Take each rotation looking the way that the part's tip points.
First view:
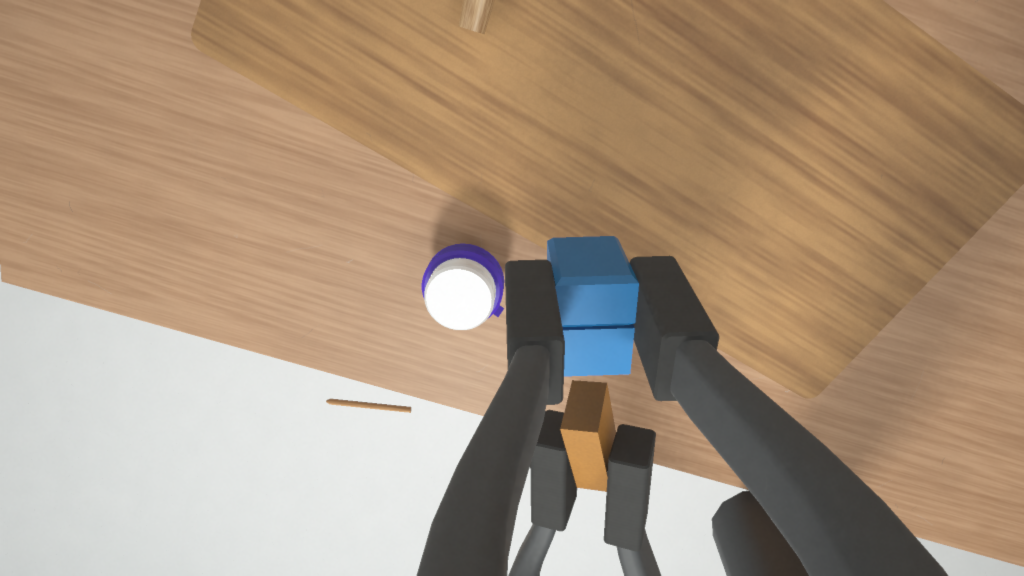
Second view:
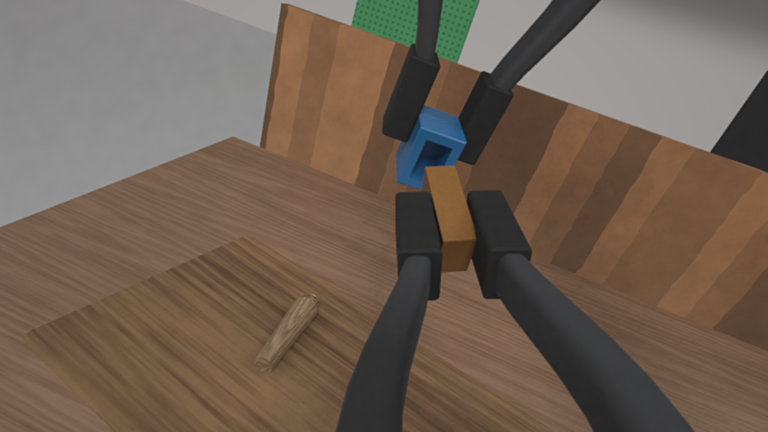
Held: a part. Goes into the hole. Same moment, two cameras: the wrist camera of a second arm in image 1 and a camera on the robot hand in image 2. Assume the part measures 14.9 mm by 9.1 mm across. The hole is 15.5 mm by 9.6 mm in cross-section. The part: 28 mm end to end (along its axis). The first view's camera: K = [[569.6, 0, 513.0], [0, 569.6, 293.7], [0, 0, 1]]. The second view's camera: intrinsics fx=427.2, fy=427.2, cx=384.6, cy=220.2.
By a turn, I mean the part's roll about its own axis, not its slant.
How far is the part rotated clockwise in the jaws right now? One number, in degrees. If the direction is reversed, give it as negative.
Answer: +3

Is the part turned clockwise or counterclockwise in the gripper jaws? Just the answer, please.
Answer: Clockwise
